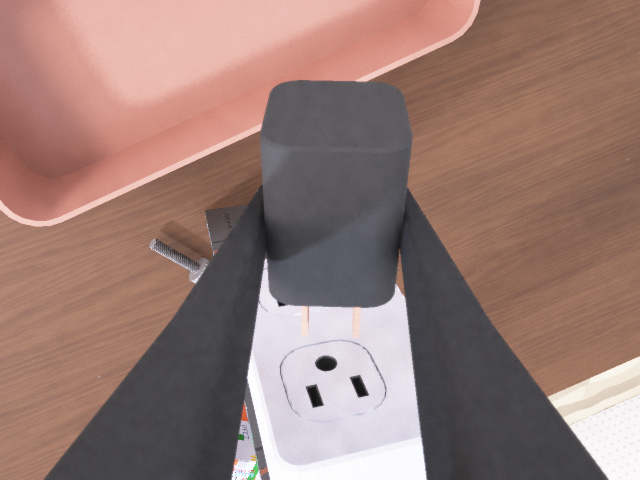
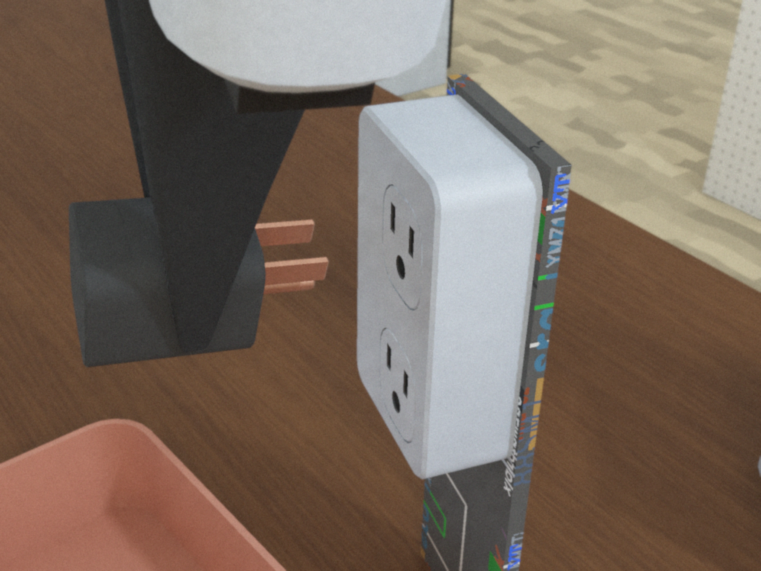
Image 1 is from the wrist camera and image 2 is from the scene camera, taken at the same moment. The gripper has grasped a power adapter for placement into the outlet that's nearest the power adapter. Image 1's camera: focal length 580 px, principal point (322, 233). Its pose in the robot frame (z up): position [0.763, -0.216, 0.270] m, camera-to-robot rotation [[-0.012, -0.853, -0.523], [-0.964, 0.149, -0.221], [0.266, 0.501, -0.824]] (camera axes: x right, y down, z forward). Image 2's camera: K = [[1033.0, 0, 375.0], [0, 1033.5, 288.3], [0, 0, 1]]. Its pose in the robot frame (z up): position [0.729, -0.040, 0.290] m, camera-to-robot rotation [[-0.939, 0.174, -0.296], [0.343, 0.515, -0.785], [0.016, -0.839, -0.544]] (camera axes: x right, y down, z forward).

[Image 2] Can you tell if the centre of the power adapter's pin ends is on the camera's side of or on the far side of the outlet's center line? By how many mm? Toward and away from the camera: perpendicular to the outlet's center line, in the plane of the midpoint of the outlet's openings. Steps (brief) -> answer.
Image 2: tip at (316, 263), outlet at (401, 247)
Image 1: tip at (330, 314), outlet at (331, 377)
Let g be the gap along the axis, d the offset away from image 2's camera, and s the offset downward in image 2
s ≈ 0.3 mm
In image 2 it looks 21.4 mm out along the axis: 0.95 g + 0.33 d = 21.4
In image 1 it looks -0.2 mm across the axis (right is positive): 0.66 d - 0.75 s = -0.2
Solving: g = 22.5 mm, d = 0.0 mm
So: 0.0 mm
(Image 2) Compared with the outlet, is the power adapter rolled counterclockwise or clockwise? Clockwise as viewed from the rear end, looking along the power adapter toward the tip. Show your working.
Across its tip, its midline runs from (308, 243) to (323, 284)
Matched to the outlet, that would run from (307, 249) to (324, 278)
So it's rolled about 17° clockwise
So: Clockwise
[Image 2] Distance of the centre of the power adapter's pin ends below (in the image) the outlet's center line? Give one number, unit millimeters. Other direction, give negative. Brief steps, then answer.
Tip at (316, 263), outlet at (401, 247)
Gap along the axis ≈ 22.6 mm
Pushed straight in, it lands at (401, 248)
Its miss has a component of 1.2 px down in the image
Scale that way ≈ 3.95 px/mm
Offset = 1.2 / 3.95 = 0.3 mm
So: 0.3
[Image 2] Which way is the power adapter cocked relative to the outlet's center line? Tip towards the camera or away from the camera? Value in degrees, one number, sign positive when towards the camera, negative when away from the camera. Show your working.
If it were straight, the power adapter would be seen about 76° from end-on
It's seen about 73° from end-on
Its rear end leans 76 - 73 = 3° towards the camera, so its tip points away from the camera
So: -3
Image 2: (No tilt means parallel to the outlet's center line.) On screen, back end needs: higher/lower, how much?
Lower, 4°
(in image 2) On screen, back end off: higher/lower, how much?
Higher, 4°
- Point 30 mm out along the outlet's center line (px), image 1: (331, 292)
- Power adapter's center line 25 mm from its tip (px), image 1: (332, 237)
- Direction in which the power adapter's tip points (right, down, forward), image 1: [-0.01, 0.80, 0.60]
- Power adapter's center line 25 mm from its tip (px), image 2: (216, 273)
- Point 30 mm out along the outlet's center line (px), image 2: (286, 267)
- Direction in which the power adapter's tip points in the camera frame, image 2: [0.93, -0.10, 0.34]
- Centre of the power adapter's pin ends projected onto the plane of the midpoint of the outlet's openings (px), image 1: (331, 377)
